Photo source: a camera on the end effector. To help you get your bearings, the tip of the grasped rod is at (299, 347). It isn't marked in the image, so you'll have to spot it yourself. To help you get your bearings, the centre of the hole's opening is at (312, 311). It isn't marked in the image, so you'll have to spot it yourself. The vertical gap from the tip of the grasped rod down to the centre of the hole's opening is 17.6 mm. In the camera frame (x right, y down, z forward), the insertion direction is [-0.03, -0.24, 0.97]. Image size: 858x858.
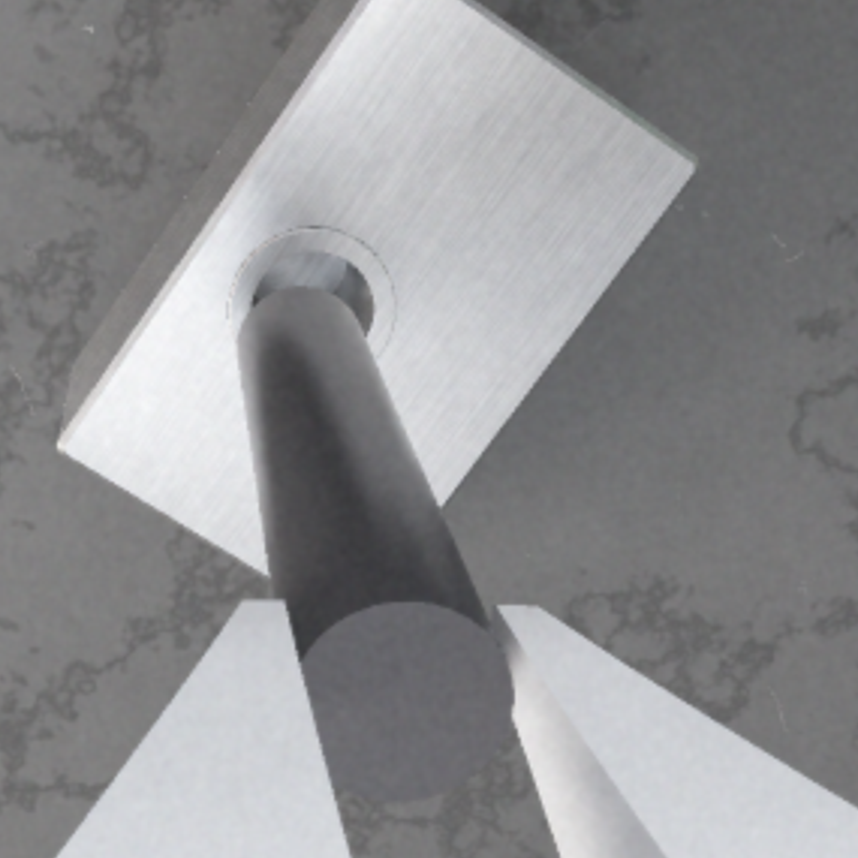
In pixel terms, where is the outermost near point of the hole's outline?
(293, 254)
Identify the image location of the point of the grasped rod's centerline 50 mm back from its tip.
(332, 462)
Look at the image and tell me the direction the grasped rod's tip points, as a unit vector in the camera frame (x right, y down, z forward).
[-0.02, -0.26, 0.97]
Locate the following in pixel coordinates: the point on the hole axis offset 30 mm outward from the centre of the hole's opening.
(331, 362)
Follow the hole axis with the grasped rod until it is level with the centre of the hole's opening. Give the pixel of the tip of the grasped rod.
(290, 318)
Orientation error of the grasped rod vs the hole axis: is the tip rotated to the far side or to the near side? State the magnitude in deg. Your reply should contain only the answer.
Near side, 1°
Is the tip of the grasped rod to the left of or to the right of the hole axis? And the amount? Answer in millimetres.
Left, 4 mm
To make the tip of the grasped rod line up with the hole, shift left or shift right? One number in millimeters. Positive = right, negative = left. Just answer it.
4
